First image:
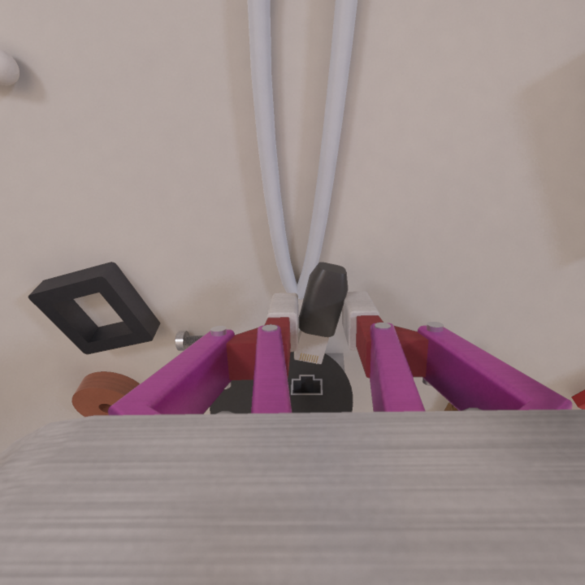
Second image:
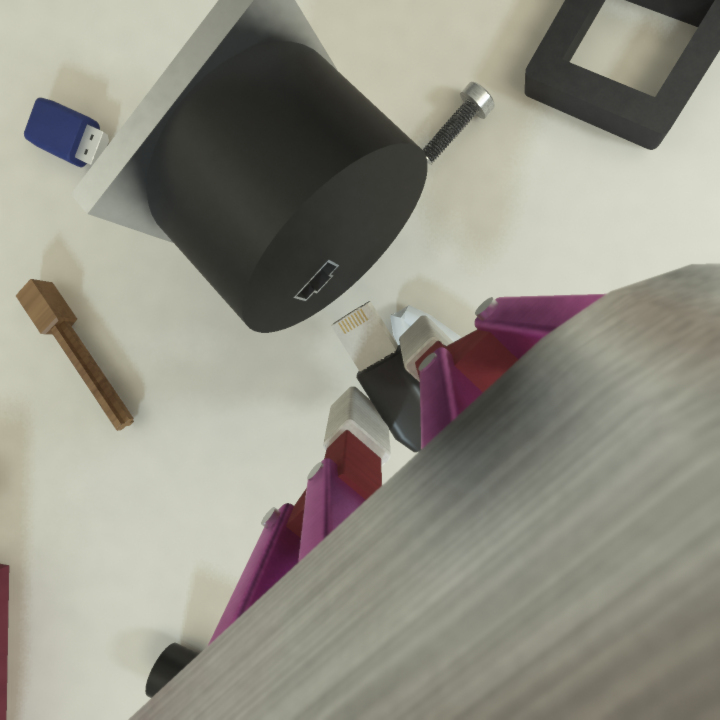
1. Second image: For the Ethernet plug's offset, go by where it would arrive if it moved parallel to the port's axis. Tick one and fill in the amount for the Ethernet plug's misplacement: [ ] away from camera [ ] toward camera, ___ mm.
Away from camera, 7.2 mm
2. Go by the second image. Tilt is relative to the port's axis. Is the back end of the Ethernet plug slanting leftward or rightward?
It slants leftward.
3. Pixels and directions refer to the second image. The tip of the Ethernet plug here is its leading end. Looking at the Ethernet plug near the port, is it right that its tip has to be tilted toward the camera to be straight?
No
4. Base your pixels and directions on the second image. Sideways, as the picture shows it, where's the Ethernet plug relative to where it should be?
Too far right
